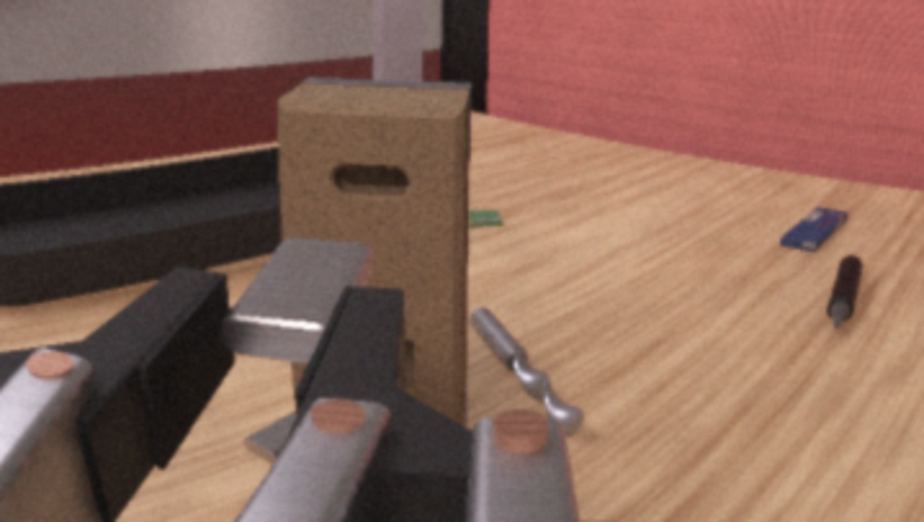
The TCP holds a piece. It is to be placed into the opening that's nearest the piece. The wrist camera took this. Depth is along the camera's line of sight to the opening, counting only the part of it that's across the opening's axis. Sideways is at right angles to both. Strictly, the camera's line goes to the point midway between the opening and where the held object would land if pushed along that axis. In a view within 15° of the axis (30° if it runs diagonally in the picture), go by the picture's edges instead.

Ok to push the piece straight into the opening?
Yes. It's lined up and straight, so guide it straight in.

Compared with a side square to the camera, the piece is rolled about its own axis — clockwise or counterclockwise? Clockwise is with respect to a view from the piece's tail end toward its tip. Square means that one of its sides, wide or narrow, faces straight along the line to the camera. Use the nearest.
counterclockwise
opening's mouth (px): [370, 182]
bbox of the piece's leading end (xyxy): [279, 237, 375, 275]
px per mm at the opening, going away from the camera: 4.5
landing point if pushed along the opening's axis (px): [370, 182]
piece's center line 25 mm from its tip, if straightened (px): [284, 328]
